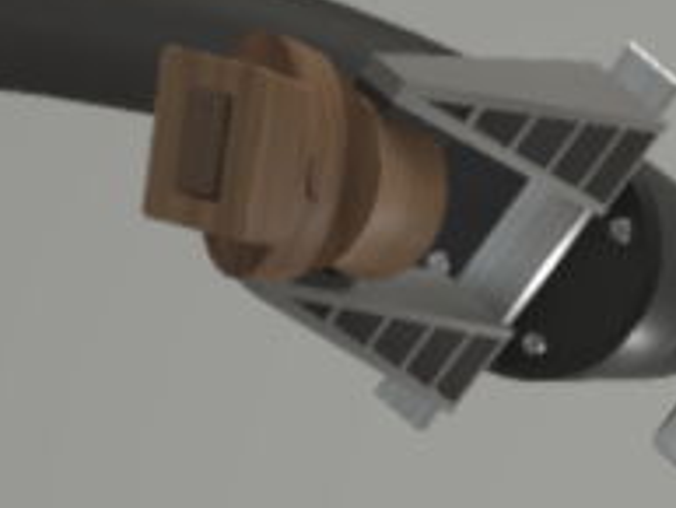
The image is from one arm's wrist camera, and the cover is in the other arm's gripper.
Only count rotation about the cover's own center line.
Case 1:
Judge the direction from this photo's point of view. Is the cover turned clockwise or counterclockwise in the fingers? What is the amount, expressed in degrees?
counterclockwise, 26 degrees
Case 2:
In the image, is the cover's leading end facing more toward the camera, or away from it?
toward
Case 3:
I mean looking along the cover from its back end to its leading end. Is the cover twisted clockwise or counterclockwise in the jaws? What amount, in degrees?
clockwise, 26 degrees
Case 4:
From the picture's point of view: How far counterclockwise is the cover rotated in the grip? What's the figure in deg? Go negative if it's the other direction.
26
